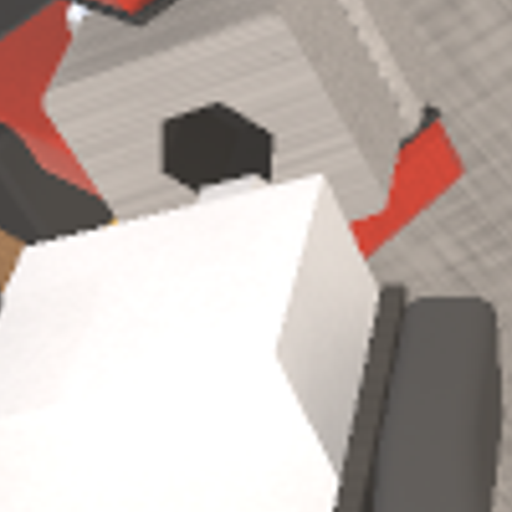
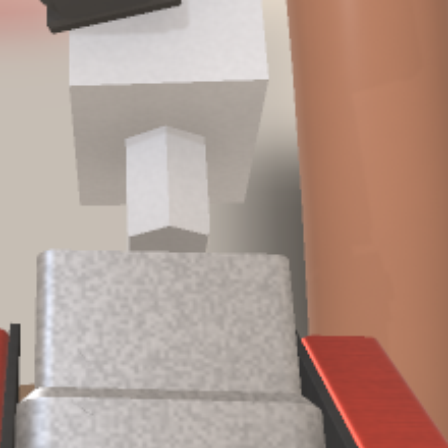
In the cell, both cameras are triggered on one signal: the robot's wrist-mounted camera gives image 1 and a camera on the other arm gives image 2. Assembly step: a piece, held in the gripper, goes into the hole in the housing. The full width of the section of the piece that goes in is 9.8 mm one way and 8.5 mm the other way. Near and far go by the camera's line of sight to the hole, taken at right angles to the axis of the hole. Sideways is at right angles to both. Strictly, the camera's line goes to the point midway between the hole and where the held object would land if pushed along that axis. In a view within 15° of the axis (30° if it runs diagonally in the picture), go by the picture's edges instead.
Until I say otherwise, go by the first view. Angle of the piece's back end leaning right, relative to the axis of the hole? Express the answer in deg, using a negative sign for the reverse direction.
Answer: 0
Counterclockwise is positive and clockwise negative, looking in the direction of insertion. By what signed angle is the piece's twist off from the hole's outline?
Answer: -5°
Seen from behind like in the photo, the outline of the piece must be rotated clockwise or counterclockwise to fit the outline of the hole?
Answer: counterclockwise
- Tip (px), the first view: (248, 217)
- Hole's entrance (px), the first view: (217, 153)
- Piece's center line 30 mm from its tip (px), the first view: (172, 459)
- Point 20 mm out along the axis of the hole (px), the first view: (167, 293)
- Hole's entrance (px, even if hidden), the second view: (150, 304)
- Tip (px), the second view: (168, 245)
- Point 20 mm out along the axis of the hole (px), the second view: (145, 132)
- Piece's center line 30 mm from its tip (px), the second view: (159, 17)
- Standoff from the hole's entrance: 8.3 mm
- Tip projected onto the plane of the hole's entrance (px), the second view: (171, 318)
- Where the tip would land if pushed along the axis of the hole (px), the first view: (266, 162)
